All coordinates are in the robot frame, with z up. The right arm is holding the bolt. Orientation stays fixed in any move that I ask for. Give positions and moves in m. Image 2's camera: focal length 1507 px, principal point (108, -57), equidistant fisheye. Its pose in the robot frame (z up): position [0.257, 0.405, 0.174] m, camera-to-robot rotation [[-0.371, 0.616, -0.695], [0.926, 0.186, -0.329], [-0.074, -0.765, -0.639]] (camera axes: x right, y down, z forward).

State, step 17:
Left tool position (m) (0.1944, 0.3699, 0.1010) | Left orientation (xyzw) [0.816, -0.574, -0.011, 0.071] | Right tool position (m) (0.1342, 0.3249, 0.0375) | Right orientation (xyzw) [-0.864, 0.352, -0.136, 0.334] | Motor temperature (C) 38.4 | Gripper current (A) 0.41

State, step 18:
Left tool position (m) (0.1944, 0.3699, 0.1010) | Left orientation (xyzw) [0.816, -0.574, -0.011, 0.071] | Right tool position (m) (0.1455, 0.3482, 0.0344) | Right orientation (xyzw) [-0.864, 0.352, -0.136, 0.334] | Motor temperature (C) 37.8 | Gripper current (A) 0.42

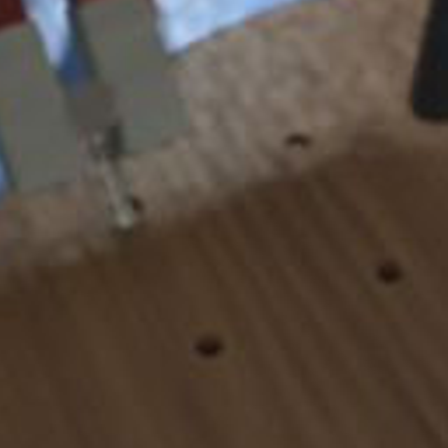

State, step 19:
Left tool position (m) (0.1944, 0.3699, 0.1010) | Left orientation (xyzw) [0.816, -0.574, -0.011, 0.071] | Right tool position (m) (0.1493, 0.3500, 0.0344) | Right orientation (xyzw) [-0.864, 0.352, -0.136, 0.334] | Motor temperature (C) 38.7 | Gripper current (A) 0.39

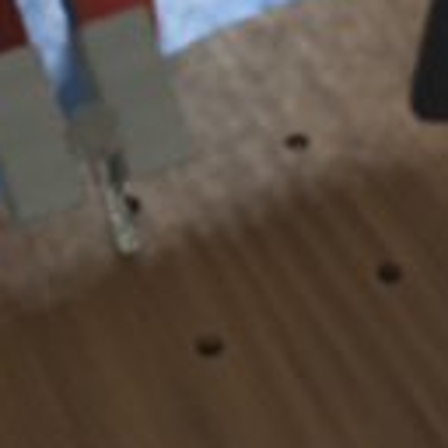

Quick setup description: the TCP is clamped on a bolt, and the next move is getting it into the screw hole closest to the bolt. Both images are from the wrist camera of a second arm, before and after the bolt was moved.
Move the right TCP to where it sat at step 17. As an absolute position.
(0.1342, 0.3249, 0.0375)

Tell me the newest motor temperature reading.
38.7 C
